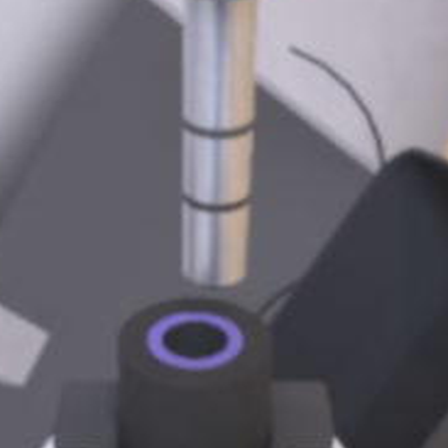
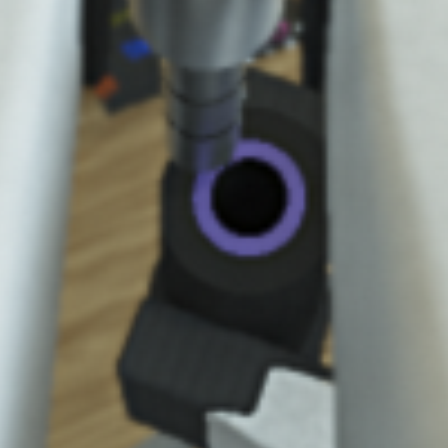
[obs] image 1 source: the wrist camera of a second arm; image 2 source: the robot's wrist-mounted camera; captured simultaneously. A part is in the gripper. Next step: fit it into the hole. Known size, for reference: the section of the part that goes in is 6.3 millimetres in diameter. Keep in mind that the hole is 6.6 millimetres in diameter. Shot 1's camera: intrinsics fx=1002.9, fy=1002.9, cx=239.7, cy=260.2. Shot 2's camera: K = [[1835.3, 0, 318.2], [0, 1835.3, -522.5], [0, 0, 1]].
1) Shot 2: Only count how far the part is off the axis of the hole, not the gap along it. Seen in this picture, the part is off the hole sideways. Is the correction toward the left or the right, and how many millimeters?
Toward the right, 4.2 mm
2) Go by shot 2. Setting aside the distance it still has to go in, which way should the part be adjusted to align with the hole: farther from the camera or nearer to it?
Nearer
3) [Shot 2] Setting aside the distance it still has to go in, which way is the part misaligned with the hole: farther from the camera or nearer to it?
Farther
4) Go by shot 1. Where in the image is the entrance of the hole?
(195, 339)
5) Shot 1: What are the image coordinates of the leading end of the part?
(214, 277)
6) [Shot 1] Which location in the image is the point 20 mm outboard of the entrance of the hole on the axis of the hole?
(197, 154)
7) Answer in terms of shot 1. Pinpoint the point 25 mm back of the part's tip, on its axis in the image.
(220, 35)
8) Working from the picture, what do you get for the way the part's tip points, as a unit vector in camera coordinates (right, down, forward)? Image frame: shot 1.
[-0.03, 0.86, 0.52]
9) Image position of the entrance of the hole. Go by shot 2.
(249, 197)
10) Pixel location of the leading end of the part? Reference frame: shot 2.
(201, 138)
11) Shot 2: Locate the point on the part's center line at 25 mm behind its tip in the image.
(205, 21)
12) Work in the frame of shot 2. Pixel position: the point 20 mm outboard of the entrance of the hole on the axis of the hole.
(256, 114)
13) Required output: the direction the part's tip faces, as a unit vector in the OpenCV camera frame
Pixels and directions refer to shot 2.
[-0.06, 0.62, 0.78]
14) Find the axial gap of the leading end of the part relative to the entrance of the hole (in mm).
4.1 mm
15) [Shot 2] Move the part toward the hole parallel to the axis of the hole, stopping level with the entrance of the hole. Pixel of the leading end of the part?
(201, 154)
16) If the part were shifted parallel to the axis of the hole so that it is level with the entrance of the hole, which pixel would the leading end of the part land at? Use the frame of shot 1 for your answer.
(213, 311)
